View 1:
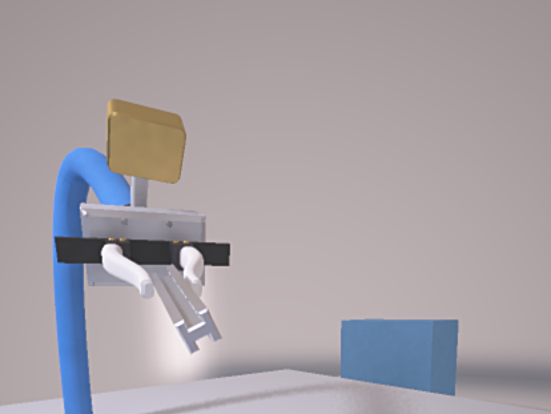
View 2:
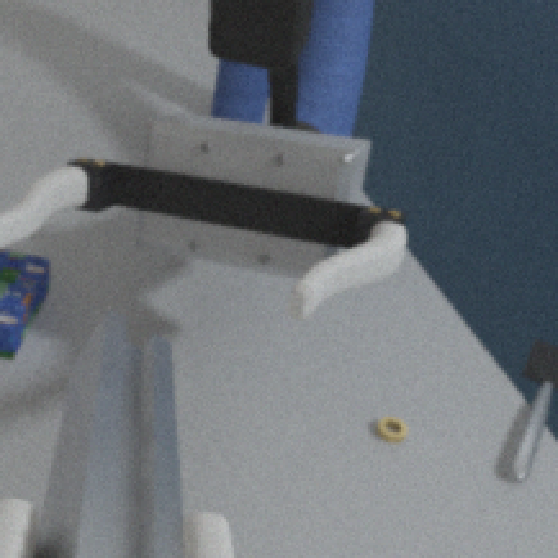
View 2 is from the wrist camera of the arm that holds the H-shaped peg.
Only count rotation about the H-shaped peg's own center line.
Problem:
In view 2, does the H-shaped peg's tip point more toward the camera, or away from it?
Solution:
Away

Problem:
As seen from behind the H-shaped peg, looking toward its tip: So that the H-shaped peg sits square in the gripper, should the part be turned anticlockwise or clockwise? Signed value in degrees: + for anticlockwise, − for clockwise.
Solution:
26

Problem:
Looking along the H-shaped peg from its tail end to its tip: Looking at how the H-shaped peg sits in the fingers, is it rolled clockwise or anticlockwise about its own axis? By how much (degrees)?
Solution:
Clockwise, 26 deg

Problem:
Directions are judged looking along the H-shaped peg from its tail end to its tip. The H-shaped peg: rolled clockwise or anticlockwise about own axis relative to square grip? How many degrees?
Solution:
Clockwise, 26 deg
